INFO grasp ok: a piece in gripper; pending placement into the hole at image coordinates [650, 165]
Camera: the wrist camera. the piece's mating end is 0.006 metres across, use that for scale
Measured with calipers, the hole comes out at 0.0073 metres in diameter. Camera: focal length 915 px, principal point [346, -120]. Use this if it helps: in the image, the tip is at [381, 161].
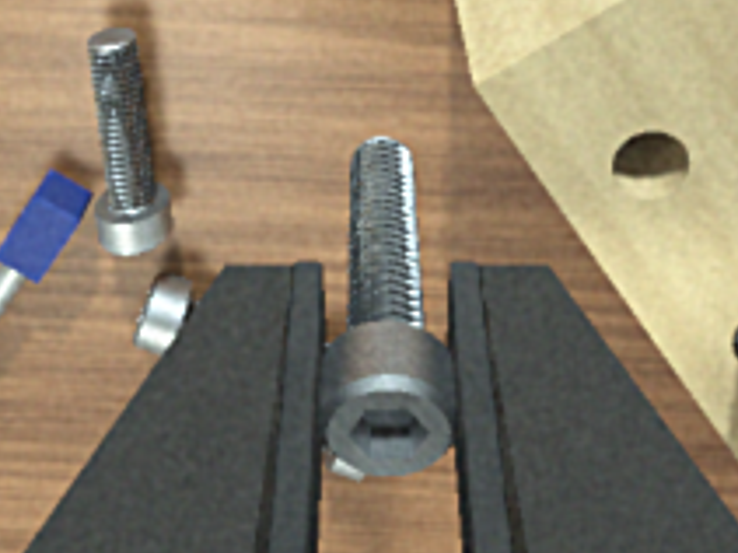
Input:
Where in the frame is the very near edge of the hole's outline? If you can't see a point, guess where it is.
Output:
[643, 132]

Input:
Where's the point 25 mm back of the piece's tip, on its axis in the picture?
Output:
[387, 402]

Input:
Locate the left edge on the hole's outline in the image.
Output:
[612, 173]

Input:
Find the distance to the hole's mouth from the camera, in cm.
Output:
9.5 cm

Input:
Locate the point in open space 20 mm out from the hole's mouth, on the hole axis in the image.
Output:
[729, 318]

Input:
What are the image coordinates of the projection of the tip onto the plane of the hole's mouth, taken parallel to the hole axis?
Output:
[381, 150]

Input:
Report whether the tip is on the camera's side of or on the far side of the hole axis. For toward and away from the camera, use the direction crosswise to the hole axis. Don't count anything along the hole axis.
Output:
Camera's side

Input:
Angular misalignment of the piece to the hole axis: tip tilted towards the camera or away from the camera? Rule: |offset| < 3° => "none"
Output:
Towards

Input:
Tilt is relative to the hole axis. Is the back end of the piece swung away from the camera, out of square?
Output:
Yes
